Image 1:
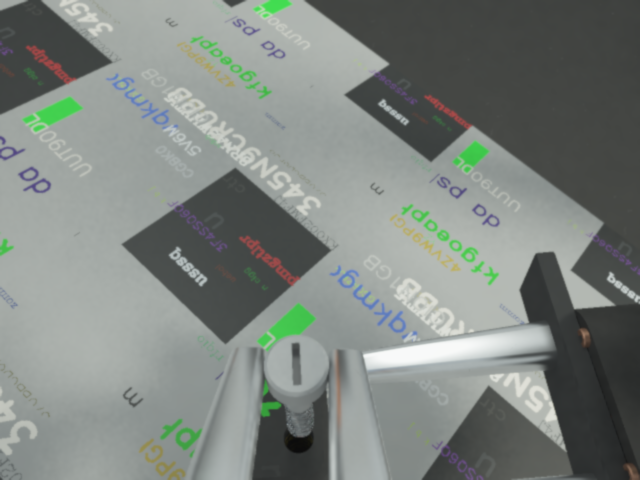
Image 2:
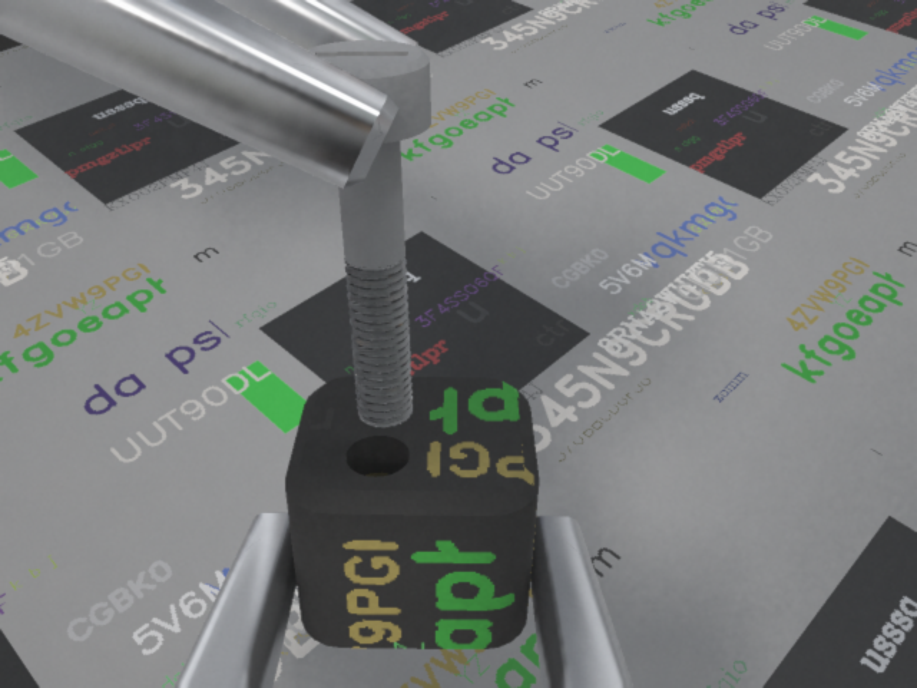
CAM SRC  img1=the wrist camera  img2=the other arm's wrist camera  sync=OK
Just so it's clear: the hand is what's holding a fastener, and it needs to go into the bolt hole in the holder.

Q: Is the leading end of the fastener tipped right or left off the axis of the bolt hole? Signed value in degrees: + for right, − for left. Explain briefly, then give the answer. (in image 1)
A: Leading end at (300,424)
30 mm back along its center line: (297,378)
If it were straight, that would be at (297,374)
The difference has a component of 0.9 px left
At about 5.43 px/mm, that's 0.9 / 5.43 = 0.2 mm
Its rear end leans asin(0.2 / 30) = 0° that way
So: 0

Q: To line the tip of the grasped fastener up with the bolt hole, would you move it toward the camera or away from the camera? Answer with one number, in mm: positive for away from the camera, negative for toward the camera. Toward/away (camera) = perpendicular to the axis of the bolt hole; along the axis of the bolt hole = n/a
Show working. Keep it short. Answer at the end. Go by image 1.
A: Image 1: leading end at (300,424), bolt hole at (298,437)
Image 2: leading end at (385,411), bolt hole at (377,455)
Let g be the gap along the axis, d the offset away from image 1's camera, and s the offset to the right in image 1
s ≈ 0.6 mm
In image 1 it looks 2.8 mm out along the axis: 0.28 g + 0.96 d - 0.01 s = 2.8
In image 2 it looks 4.6 mm out along the axis: 0.77 g - 0.06 d - 0.64 s = 4.6
Solving: g = 6.6 mm, d = 1.0 mm
So: -1.0

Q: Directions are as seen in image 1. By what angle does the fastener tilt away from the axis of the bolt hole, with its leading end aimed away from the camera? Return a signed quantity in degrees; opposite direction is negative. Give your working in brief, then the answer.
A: Leading end at (300,424)
30 mm back along its center line: (297,378)
If it were straight, that would be at (297,374)
The difference has a component of 3.9 px toward the camera
At about 5.17 px/mm, that's 3.9 / 5.17 = 0.8 mm
Its rear end leans asin(0.8 / 30) = 2° that way, so its leading end points away from the camera
So: 2
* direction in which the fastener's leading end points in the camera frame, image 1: [-0.01, 0.55, 0.84]
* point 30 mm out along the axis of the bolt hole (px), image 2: (366,205)
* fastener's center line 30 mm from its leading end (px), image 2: (367,138)
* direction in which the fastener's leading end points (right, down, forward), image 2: [0.01, 0.85, 0.53]
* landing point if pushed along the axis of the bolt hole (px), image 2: (387,458)
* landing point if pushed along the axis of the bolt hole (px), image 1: (300,433)

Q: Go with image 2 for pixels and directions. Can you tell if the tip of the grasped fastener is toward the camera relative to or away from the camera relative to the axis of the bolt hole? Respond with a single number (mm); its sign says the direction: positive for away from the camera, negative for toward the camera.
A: -0.7

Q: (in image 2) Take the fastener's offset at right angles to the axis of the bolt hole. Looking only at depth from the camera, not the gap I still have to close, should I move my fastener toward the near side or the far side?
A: Toward the far side.
